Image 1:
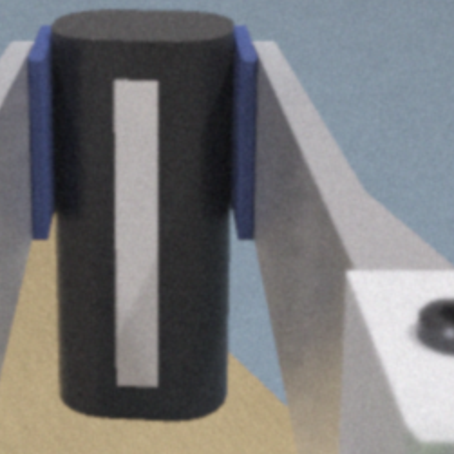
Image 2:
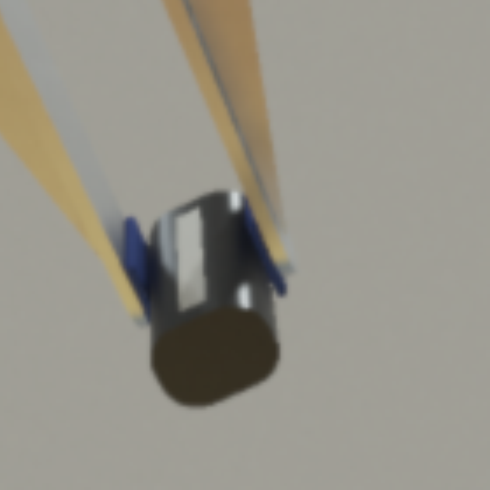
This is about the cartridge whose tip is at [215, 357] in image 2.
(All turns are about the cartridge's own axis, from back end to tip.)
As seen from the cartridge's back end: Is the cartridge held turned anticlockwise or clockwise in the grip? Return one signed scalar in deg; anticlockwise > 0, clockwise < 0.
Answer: -5

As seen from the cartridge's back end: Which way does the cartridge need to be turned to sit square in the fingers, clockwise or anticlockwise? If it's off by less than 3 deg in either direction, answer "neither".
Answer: Anticlockwise

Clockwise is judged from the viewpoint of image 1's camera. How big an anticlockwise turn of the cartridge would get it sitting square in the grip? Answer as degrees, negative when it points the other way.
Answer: 5

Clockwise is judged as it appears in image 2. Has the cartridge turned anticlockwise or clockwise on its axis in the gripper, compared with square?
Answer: Anticlockwise
